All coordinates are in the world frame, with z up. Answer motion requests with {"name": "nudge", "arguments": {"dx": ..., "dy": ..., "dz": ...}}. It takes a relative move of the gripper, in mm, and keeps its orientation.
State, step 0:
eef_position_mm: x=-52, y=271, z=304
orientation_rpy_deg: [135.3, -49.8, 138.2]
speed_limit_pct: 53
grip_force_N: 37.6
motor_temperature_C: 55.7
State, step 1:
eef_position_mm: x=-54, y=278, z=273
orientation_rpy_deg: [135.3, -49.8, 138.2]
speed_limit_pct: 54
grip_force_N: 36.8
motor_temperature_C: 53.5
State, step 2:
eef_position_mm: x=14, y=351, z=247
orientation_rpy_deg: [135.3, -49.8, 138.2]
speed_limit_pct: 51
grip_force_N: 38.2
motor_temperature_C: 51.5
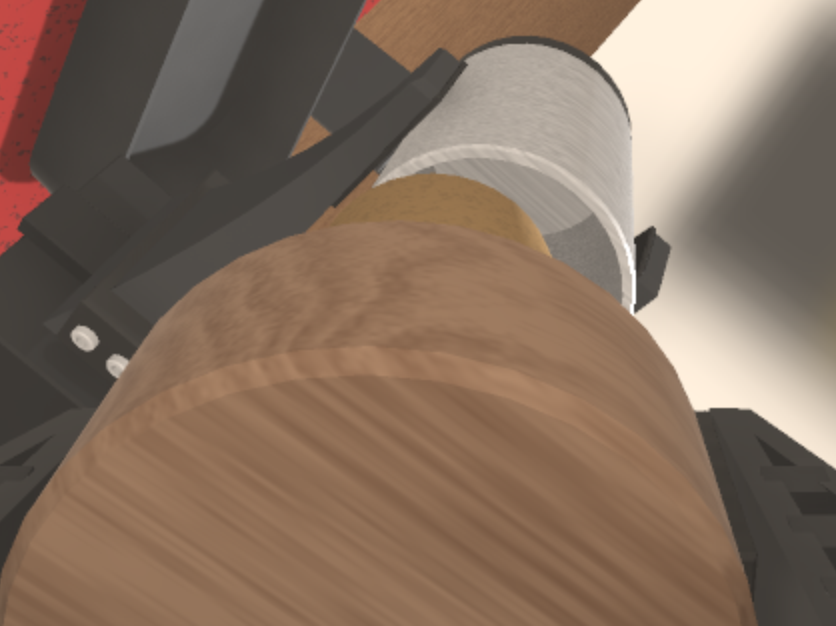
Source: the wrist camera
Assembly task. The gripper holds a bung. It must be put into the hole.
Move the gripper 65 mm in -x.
{"name": "nudge", "arguments": {"dx": -65, "dy": 0, "dz": 0}}
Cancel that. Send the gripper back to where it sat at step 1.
{"name": "nudge", "arguments": {"dx": -68, "dy": -73, "dz": 26}}
